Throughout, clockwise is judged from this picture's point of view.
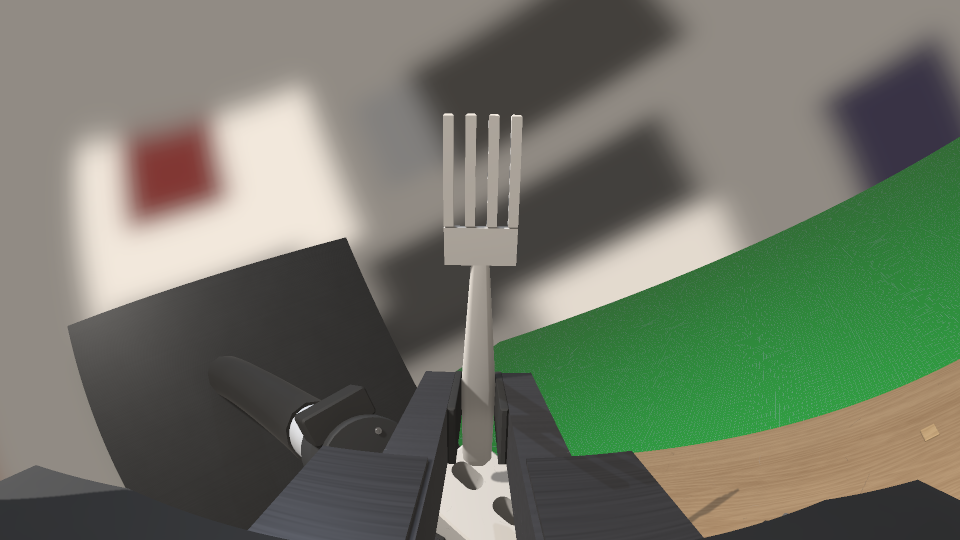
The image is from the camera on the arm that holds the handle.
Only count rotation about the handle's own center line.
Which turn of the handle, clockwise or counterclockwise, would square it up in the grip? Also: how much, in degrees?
0 degrees
